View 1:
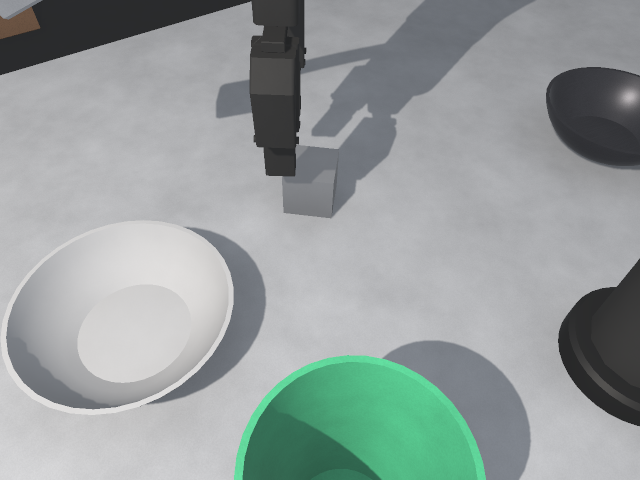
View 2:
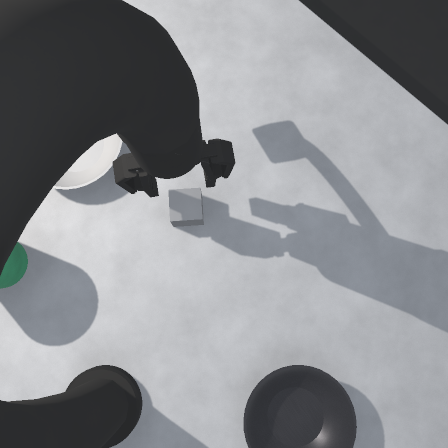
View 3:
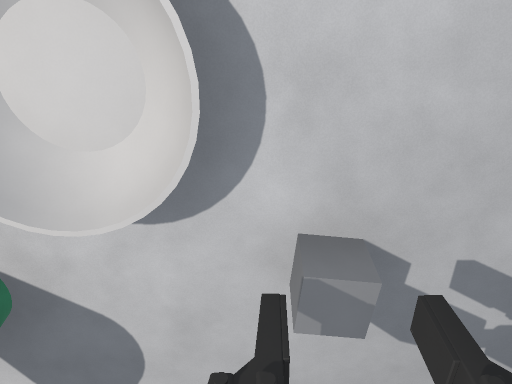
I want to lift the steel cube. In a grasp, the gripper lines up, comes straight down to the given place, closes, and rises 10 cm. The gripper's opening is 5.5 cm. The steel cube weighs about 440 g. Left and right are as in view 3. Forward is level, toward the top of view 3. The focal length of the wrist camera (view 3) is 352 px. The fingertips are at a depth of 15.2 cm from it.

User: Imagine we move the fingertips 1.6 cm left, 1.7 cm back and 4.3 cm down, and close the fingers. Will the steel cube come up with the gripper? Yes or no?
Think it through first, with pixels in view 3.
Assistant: Open fingertips: [251, 275] and [349, 276]
Their height above the table: 1.7 cm
Way in: a finger hits the steel cube at [361, 289].
Answer: No

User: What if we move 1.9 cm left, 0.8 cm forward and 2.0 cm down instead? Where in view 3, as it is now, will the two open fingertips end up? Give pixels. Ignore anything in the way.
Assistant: [244, 266] and [360, 267]
